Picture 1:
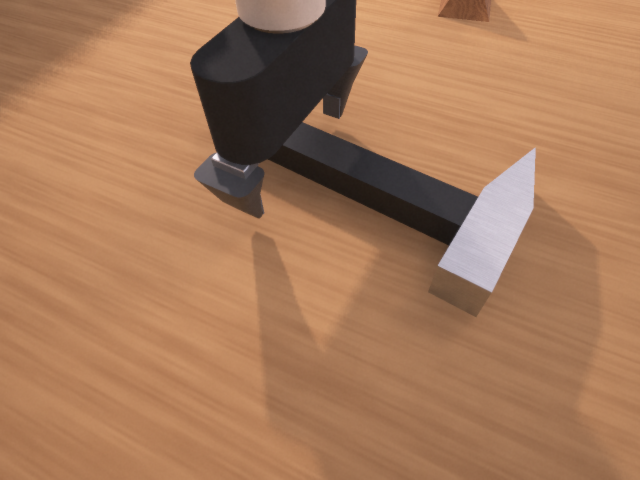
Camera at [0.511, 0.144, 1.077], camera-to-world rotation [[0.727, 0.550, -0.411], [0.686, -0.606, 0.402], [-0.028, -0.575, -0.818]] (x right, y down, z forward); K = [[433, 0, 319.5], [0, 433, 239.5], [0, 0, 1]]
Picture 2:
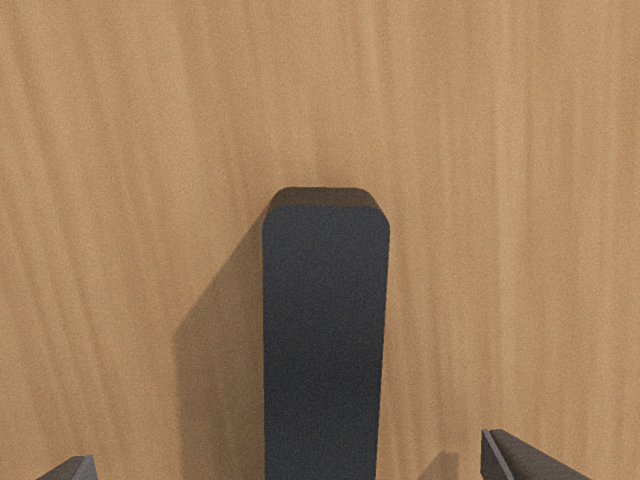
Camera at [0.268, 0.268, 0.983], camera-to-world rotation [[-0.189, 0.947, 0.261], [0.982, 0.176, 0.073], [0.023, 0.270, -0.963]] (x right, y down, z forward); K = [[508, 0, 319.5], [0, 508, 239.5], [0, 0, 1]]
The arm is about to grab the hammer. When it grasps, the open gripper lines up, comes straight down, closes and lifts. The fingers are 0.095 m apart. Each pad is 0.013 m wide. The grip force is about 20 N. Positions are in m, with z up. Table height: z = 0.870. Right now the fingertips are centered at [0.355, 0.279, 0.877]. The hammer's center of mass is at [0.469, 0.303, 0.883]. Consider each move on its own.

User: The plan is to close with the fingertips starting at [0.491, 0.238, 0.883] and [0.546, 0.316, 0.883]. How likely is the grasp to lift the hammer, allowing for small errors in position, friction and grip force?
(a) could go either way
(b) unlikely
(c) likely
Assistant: b

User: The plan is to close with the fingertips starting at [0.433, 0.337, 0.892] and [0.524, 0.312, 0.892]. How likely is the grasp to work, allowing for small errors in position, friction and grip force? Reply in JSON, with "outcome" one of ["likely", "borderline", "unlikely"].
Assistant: {"outcome": "likely"}

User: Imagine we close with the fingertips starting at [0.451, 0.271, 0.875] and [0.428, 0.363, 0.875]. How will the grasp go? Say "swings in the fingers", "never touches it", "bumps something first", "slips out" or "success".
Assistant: swings in the fingers

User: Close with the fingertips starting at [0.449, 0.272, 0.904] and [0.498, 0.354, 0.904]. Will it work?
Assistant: No.

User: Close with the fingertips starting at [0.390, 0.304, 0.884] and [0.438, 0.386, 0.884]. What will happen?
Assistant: A finger hits the hammer on the way in.

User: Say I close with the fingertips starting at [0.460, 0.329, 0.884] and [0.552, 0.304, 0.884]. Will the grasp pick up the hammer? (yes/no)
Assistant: yes

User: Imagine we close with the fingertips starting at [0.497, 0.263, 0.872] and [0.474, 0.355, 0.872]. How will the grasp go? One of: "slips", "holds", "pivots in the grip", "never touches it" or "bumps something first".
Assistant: bumps something first

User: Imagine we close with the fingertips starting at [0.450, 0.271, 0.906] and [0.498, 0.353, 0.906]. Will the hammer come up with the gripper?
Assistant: No.
